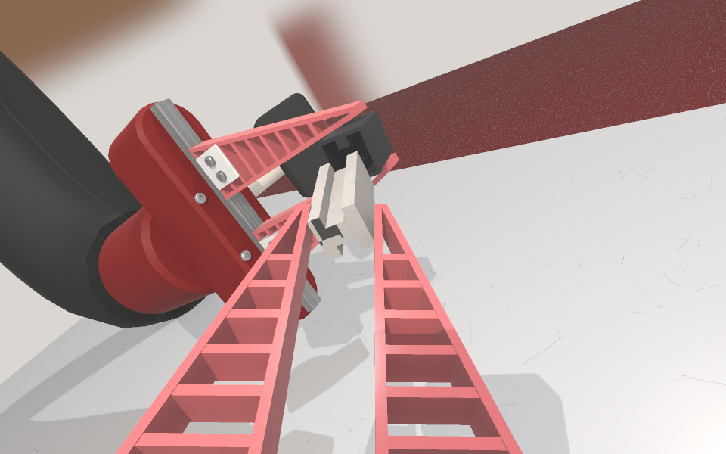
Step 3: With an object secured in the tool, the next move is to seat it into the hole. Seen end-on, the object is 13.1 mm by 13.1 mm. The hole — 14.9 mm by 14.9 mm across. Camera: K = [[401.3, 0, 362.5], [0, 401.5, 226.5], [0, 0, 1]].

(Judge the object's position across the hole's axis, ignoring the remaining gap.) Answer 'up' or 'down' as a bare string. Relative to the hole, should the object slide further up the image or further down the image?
up

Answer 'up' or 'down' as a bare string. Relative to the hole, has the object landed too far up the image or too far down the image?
down

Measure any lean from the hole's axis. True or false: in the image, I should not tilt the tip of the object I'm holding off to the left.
True

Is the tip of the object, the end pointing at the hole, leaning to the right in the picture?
No

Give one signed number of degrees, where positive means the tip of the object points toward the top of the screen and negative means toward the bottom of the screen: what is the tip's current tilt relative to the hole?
3

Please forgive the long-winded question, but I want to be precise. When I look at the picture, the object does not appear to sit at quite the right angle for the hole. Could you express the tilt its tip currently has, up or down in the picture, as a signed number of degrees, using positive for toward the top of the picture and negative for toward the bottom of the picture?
+3°

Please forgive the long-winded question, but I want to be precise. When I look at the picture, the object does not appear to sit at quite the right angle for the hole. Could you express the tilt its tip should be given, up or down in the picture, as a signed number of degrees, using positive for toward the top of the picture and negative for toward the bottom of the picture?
-3°

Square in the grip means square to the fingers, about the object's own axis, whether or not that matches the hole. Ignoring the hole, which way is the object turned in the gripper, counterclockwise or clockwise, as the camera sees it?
It's turned counterclockwise in the gripper.

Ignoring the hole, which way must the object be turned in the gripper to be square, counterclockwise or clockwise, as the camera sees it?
It must be turned clockwise in the gripper.

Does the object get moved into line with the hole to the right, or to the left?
left

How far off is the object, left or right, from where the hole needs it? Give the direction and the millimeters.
2.5 mm right
